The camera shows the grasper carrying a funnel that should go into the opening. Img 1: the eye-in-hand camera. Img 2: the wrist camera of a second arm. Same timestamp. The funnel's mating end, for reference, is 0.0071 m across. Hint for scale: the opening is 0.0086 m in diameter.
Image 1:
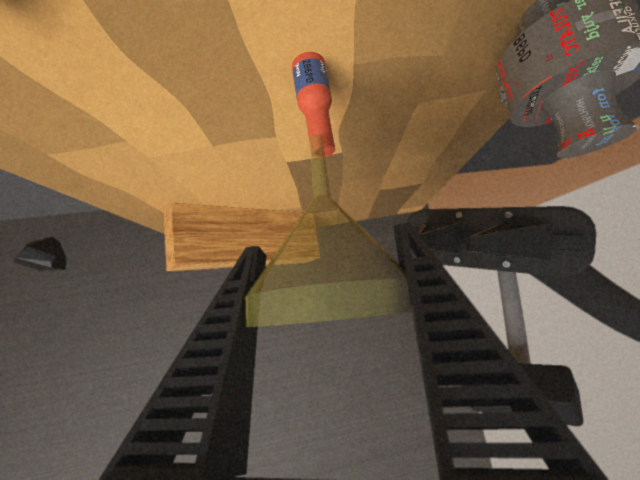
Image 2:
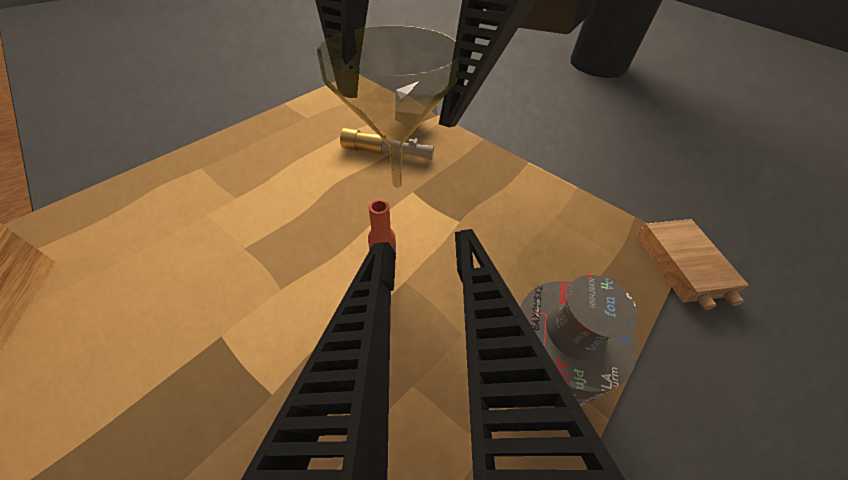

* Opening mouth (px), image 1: [323, 151]
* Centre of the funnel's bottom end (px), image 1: [316, 137]
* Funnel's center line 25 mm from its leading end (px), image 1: [321, 192]
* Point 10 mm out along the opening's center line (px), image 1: [326, 170]
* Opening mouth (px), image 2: [379, 206]
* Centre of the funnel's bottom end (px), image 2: [397, 184]
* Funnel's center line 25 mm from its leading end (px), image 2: [395, 148]
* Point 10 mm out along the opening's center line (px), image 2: [377, 193]
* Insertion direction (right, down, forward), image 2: [-0.04, 0.62, 0.78]
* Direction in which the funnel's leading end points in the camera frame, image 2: [-0.02, 0.68, 0.74]
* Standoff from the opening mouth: 2.7 mm
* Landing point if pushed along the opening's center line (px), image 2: [397, 188]
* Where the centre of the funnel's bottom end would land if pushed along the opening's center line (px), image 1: [315, 132]
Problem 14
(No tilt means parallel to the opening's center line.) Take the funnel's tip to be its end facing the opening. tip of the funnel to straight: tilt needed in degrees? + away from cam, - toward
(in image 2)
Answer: +4°
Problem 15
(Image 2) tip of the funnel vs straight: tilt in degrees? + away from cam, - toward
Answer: -4°
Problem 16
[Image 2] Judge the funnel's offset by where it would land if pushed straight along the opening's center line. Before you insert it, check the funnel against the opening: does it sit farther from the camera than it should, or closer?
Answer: Farther
